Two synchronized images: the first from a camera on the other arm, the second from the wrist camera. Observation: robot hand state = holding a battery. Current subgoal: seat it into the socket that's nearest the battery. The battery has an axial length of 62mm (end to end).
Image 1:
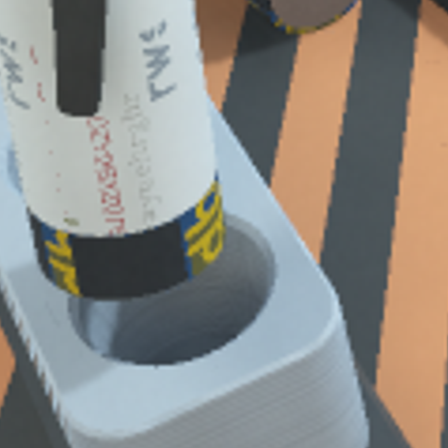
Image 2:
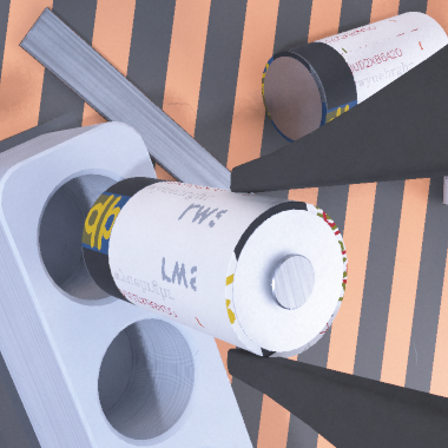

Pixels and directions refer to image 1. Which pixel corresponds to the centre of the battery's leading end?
(131, 241)

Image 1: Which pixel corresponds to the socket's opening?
(172, 284)

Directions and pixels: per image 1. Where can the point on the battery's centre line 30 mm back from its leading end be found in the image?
(106, 99)

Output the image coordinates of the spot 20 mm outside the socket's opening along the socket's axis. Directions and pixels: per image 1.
(147, 205)

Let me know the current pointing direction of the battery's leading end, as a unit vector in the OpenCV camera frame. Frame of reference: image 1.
[0.07, 0.85, 0.52]

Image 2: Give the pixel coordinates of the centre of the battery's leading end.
(136, 238)

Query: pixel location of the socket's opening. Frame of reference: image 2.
(97, 237)

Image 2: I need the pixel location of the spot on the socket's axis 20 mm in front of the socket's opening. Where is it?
(140, 237)

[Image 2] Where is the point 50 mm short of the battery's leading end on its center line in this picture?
(256, 271)

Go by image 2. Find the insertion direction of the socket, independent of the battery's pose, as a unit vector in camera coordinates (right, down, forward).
[-0.59, 0.00, 0.81]

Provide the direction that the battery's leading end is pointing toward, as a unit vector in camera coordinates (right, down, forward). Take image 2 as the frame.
[-0.53, -0.13, 0.84]

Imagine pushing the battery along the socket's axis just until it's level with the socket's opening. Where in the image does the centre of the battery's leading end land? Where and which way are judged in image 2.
(111, 238)

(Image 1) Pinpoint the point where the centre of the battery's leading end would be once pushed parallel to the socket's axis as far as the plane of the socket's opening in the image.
(146, 286)

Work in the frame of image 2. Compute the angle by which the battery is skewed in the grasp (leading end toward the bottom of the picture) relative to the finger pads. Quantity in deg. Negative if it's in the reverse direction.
-8

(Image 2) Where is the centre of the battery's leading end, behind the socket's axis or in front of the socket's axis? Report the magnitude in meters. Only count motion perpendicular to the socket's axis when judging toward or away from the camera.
behind, 0.0046 m

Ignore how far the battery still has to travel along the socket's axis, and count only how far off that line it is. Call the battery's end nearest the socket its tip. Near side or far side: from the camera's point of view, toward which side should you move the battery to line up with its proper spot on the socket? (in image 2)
Near side

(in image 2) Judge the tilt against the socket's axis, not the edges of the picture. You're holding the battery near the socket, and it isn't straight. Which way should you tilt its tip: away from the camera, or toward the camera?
toward

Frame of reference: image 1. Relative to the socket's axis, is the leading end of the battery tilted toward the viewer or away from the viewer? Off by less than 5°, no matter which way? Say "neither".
toward

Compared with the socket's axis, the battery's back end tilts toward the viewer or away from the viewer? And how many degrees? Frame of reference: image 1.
away, 6°
